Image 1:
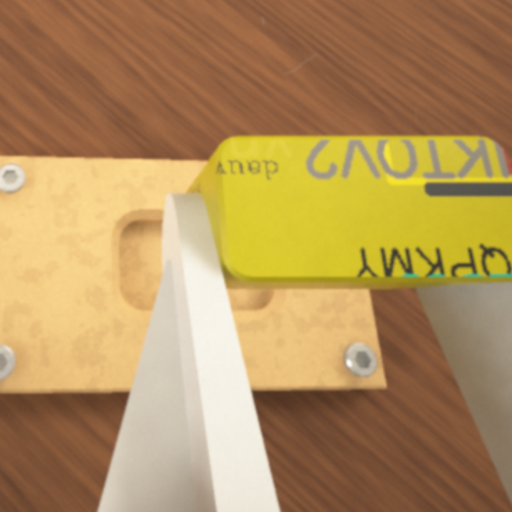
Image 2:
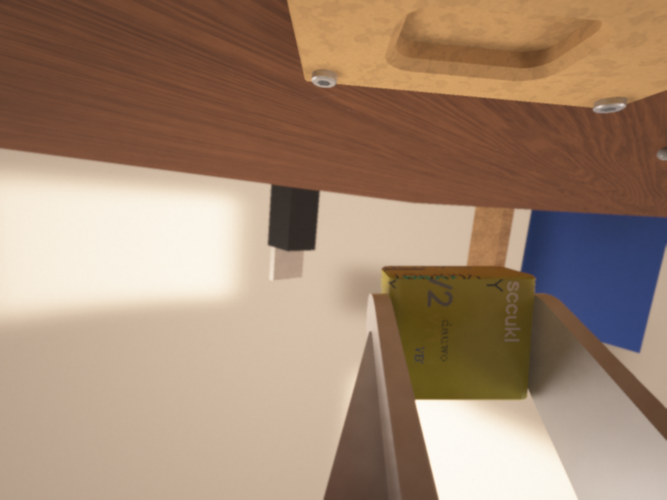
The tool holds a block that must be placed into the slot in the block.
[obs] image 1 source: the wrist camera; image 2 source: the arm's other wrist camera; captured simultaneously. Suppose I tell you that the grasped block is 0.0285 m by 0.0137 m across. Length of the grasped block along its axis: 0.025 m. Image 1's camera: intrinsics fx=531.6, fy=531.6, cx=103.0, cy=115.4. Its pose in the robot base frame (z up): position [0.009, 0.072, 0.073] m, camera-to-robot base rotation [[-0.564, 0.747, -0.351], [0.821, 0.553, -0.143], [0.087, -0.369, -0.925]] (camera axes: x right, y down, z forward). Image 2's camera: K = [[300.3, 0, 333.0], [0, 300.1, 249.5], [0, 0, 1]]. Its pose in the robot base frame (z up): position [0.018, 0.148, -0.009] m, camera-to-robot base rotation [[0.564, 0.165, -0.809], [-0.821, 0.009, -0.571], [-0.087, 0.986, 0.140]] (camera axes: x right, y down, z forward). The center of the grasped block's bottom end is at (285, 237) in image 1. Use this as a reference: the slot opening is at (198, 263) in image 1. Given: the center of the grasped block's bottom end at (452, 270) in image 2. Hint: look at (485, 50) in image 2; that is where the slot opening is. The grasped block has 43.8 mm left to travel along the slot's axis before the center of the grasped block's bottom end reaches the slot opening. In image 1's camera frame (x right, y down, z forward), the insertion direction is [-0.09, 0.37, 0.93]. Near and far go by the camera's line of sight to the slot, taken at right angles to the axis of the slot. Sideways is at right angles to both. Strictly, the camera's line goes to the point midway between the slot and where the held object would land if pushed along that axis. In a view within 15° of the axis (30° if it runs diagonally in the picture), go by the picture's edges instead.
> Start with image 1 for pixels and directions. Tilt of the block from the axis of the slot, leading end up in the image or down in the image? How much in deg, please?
0 degrees
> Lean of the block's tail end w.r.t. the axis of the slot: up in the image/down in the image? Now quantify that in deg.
0 degrees
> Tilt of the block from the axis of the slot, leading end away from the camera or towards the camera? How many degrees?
5 degrees away
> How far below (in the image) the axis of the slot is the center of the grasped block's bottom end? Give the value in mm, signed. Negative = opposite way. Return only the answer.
2
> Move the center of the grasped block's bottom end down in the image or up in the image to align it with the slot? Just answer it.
up
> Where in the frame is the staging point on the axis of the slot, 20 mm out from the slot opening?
(226, 250)
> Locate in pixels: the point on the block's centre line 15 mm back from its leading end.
(329, 220)
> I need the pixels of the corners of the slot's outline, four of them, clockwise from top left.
(119, 217), (270, 219), (280, 310), (120, 310)
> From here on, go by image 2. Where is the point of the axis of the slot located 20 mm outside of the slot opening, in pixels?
(470, 156)
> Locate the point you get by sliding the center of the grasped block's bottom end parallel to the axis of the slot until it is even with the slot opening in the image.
(484, 46)
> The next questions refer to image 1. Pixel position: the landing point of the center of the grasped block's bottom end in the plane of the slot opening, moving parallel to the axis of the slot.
(202, 269)
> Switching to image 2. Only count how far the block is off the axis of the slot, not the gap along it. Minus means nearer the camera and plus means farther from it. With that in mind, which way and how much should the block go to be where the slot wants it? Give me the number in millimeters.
+2 mm
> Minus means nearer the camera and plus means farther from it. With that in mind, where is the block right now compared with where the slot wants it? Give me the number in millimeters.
-2 mm
